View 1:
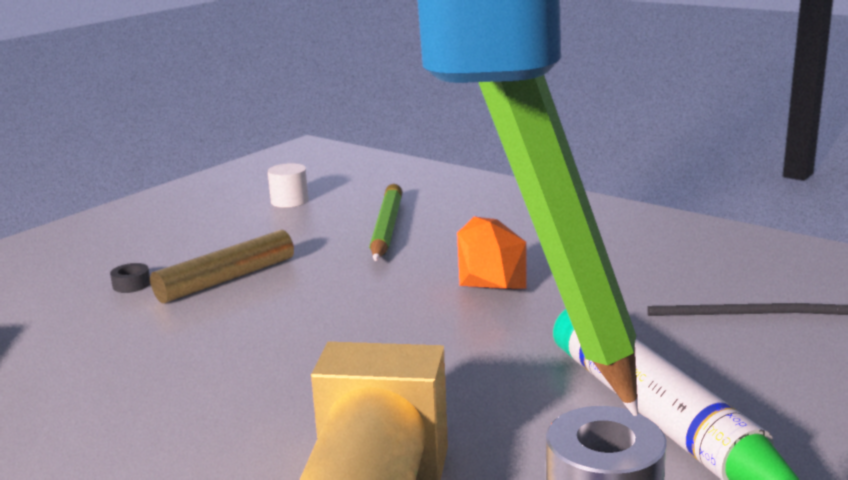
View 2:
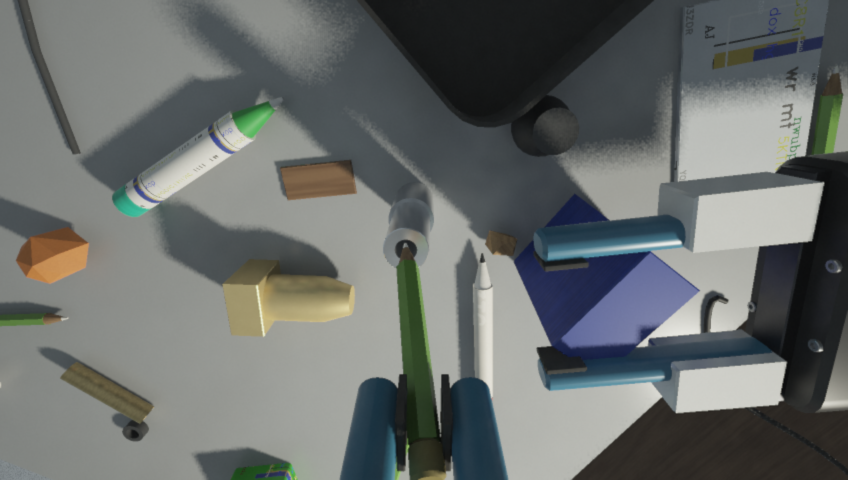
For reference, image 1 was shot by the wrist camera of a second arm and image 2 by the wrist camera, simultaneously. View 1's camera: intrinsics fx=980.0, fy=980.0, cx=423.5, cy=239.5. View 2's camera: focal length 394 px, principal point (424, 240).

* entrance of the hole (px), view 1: (605, 436)
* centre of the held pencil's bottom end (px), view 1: (635, 413)
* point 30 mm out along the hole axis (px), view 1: (610, 277)
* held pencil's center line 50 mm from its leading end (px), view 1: (541, 160)
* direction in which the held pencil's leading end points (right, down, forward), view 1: [0.37, 0.83, 0.43]
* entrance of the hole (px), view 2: (405, 250)
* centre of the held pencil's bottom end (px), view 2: (405, 243)
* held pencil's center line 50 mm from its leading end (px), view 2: (414, 342)
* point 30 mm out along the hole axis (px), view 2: (400, 281)
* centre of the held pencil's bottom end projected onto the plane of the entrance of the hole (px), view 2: (406, 239)
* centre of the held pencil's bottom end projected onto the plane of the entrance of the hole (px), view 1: (634, 437)
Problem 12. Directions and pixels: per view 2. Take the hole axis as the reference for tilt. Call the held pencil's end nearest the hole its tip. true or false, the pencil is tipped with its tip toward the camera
true
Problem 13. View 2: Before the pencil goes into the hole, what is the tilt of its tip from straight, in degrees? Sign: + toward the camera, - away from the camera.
+17°
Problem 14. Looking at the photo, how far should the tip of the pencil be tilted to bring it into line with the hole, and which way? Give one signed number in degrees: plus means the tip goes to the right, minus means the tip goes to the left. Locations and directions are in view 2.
10°
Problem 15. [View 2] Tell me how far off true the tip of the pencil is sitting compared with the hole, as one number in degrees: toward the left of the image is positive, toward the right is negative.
10°
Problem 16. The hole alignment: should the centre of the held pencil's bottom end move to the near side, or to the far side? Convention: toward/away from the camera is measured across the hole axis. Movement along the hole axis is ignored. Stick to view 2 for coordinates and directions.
far side
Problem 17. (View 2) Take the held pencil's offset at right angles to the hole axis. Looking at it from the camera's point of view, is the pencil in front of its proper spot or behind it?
front
